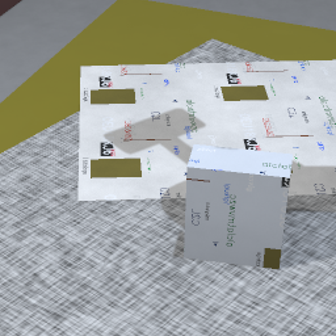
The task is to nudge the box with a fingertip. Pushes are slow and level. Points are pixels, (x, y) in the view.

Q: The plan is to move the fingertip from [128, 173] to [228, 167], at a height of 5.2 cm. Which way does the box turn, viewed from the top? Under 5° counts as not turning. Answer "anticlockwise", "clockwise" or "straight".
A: clockwise
